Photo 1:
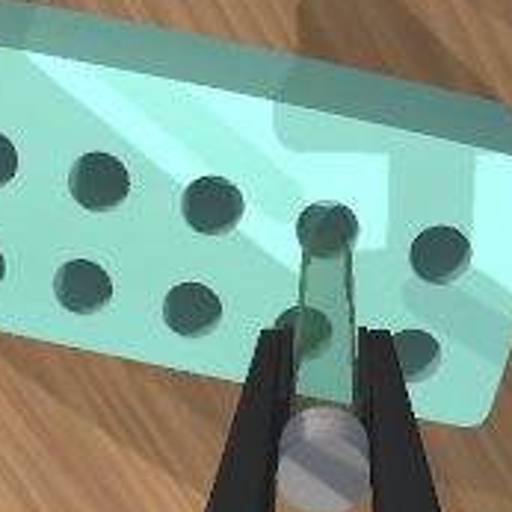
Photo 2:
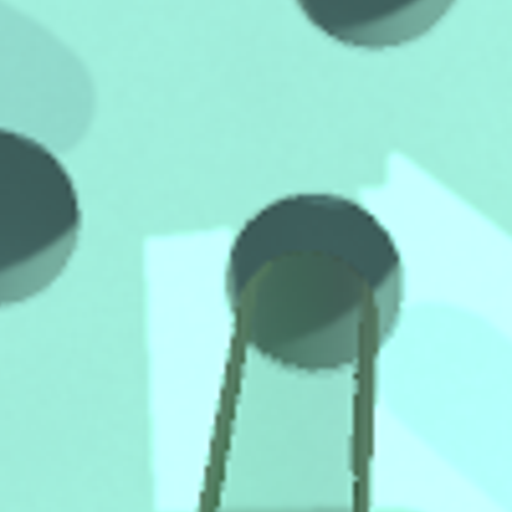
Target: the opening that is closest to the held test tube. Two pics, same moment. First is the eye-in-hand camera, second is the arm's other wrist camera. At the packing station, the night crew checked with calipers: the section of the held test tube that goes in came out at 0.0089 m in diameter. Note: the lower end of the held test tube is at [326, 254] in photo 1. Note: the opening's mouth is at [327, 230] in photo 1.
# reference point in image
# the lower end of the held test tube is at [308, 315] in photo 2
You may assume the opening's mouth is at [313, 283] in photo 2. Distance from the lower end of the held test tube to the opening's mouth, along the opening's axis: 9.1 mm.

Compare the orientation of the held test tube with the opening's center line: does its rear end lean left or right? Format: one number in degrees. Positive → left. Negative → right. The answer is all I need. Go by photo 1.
0.1
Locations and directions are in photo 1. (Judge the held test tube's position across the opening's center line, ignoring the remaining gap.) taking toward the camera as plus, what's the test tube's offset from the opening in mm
-1 mm
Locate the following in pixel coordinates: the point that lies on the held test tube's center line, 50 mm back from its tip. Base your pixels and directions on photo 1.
[325, 383]
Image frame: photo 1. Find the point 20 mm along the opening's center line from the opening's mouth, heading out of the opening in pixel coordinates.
[327, 269]
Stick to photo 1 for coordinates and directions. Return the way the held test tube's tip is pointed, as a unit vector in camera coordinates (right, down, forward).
[0.01, -0.39, 0.92]
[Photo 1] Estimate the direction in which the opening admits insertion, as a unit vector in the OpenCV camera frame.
[0.01, -0.39, 0.92]
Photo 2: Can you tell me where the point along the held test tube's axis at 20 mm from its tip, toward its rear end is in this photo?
[291, 453]
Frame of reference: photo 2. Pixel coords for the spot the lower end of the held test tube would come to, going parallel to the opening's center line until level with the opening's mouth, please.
[314, 263]
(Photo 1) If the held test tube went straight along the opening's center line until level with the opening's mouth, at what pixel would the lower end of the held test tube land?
[327, 237]
